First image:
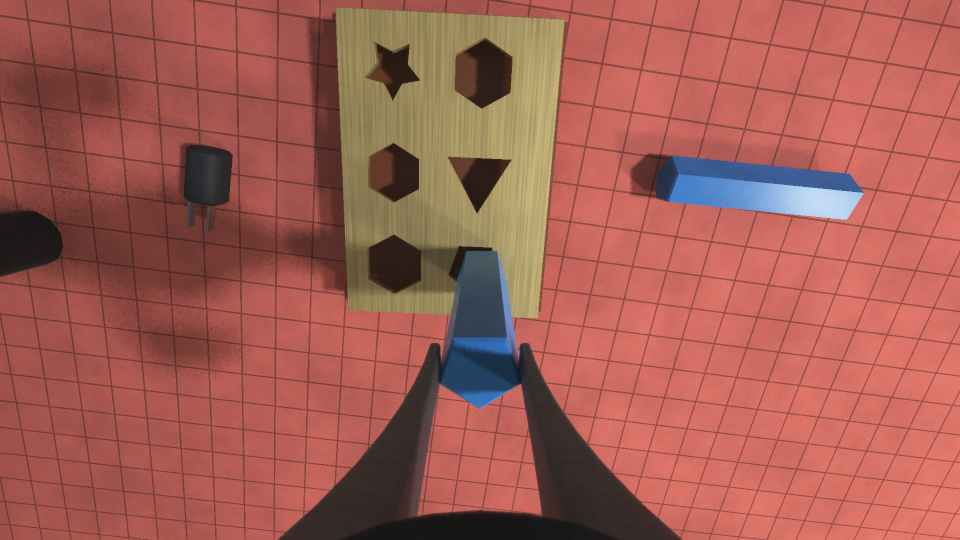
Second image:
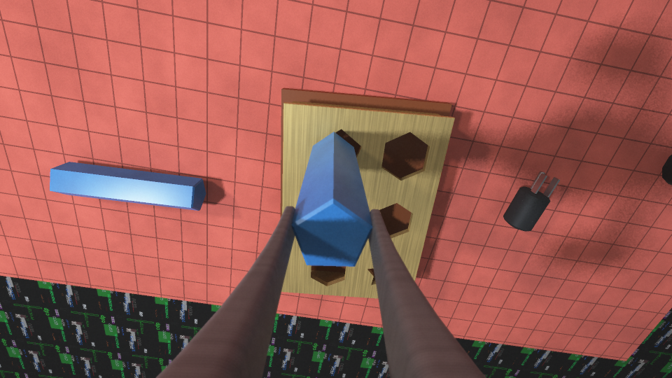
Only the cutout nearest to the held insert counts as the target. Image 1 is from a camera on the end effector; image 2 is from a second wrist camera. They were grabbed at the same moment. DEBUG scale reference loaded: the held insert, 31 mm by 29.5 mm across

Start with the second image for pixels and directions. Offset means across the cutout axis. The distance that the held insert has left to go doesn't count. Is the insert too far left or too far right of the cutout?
left
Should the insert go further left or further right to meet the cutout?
right
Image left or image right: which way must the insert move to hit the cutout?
Image right
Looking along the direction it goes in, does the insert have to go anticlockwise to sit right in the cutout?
No
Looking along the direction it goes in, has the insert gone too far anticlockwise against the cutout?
Yes
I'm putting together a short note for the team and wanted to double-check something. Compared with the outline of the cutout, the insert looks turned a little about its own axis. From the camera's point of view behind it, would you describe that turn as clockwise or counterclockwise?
Counterclockwise
